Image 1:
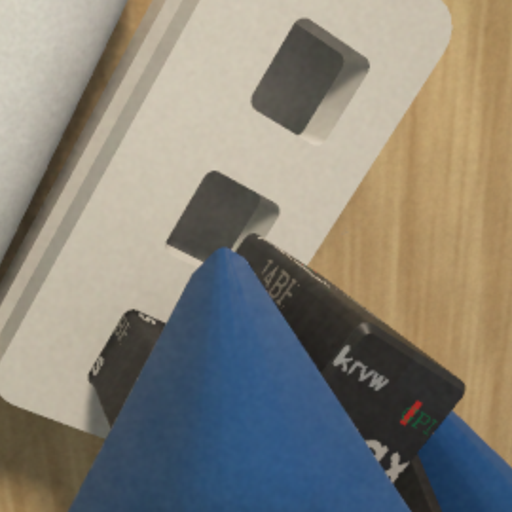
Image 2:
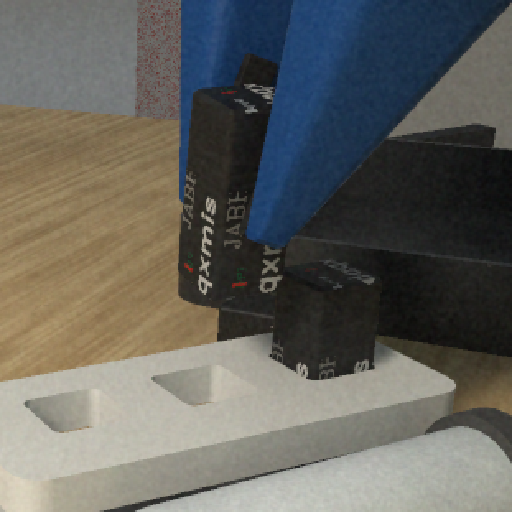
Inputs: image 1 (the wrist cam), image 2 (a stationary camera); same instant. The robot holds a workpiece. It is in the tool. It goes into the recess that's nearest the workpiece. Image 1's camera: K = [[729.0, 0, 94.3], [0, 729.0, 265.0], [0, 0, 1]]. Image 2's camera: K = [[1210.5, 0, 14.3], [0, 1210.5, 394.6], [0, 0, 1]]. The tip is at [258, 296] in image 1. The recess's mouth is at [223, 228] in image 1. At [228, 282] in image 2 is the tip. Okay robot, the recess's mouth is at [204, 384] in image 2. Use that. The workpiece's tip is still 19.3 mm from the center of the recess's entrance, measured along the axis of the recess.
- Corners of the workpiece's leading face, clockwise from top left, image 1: [249, 235], [321, 281], [267, 354], [196, 311]
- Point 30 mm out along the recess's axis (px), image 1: [309, 300]
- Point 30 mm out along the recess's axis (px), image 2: [211, 228]
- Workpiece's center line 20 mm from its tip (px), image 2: [239, 177]
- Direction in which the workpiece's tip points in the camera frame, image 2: [-0.01, 0.87, 0.49]
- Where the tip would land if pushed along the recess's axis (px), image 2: [223, 380]
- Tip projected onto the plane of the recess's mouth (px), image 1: [211, 251]
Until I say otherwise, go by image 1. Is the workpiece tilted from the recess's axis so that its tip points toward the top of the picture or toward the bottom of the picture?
Down
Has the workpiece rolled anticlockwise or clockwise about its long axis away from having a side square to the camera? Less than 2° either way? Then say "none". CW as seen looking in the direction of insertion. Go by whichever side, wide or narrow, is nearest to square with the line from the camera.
Anticlockwise
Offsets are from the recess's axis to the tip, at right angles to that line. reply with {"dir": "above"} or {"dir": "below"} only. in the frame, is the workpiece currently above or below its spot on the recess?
{"dir": "below"}
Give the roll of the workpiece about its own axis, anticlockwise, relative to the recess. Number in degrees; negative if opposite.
-4.2
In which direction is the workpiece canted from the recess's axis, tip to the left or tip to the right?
Right
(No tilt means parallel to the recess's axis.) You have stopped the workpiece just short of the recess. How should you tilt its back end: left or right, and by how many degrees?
Right, 4.9°
